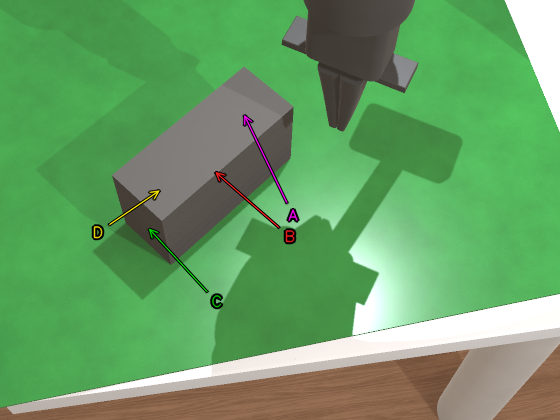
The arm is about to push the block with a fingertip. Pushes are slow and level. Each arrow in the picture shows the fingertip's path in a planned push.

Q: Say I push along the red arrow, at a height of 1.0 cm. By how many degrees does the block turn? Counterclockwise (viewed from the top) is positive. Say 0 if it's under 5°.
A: 22
